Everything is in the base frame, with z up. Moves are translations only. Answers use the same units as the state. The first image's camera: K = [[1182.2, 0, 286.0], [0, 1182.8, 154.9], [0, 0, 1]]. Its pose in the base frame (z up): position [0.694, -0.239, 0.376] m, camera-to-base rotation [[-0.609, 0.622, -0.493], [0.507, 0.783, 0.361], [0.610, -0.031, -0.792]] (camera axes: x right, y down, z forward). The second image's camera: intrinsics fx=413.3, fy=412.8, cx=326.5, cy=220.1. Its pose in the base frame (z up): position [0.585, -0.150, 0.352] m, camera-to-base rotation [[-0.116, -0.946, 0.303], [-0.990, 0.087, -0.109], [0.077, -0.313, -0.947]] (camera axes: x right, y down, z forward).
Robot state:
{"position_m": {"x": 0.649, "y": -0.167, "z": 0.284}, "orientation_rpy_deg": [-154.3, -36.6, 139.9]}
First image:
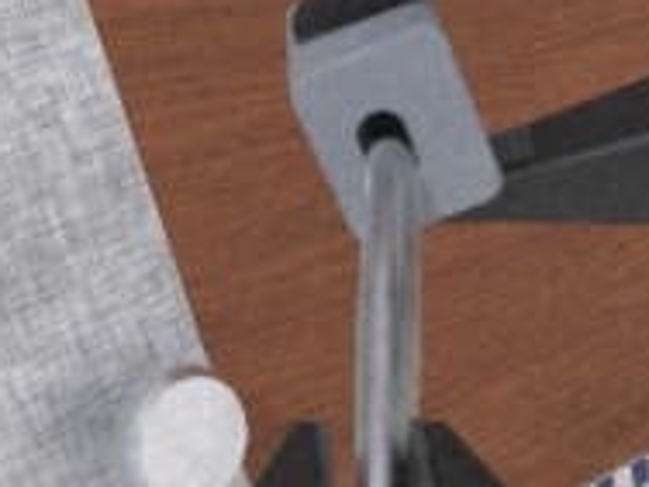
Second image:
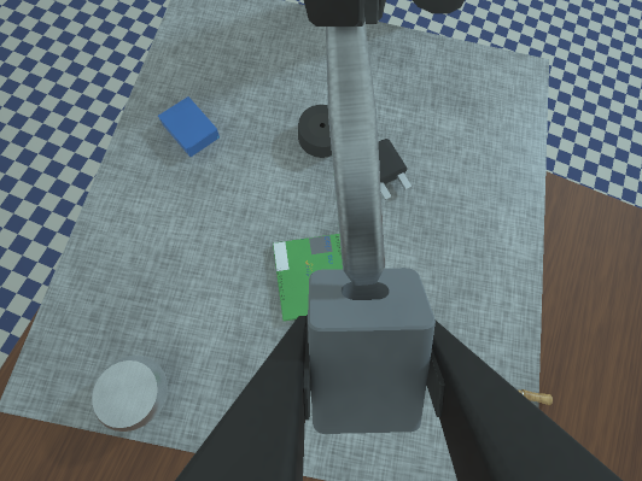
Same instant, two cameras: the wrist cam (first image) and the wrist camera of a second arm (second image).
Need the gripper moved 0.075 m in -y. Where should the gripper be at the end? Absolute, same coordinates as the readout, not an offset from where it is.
{"x": 0.649, "y": -0.242, "z": 0.284}
